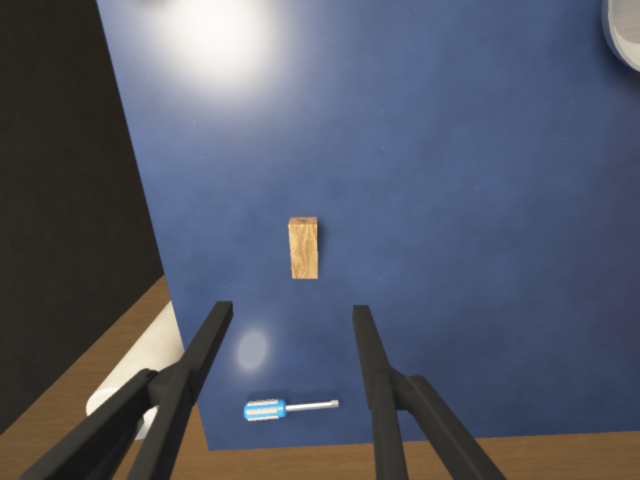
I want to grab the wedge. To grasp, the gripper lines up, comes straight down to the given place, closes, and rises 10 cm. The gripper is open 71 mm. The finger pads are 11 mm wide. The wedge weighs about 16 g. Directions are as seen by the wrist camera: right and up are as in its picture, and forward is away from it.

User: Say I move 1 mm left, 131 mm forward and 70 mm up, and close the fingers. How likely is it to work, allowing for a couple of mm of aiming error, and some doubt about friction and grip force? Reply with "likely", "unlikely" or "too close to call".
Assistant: unlikely

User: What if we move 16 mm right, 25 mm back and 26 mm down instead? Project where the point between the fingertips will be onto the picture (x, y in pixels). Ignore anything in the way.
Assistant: [319, 373]

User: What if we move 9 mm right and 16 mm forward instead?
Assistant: [309, 305]

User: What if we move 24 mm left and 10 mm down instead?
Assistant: [253, 327]

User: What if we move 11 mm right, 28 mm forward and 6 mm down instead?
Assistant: [312, 309]
